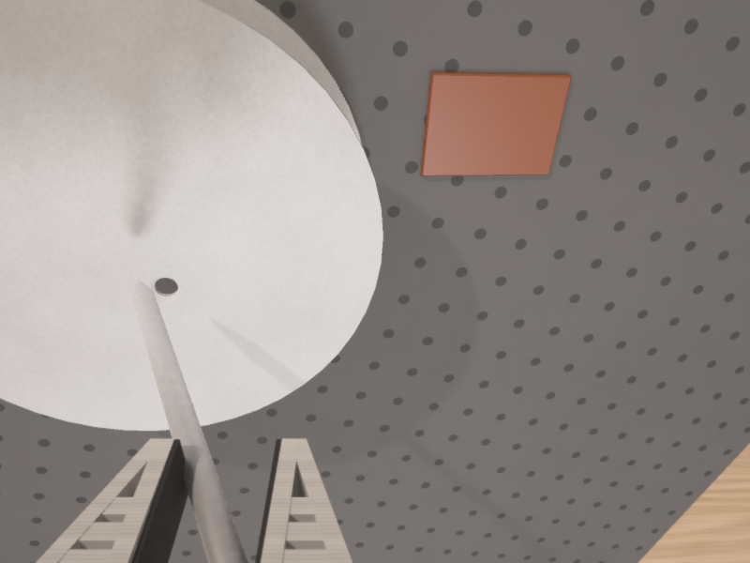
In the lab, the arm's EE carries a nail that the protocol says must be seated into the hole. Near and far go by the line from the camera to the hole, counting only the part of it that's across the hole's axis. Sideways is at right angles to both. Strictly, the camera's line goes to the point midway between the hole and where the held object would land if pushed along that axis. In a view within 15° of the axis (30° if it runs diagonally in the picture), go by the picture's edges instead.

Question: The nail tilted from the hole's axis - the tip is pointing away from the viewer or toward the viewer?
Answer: away
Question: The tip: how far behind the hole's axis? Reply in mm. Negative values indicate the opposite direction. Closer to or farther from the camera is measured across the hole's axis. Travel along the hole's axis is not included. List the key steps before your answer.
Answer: Tip at (138, 280), hole at (165, 289)
Gap along the axis ≈ 9.4 mm
Pushed straight in, it lands at (146, 255)
Its miss has a component of 27.6 px toward the viewer
Scale that way ≈ 3.9 px/mm
Offset = 27.6 / 3.9 = 7.1 mm
Final answer: -7.1
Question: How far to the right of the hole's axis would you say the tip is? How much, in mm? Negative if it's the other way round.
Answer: -5.6
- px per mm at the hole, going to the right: 4.8
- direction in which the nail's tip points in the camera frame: [-0.45, -0.49, 0.75]
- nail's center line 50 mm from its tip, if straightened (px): (68, 496)
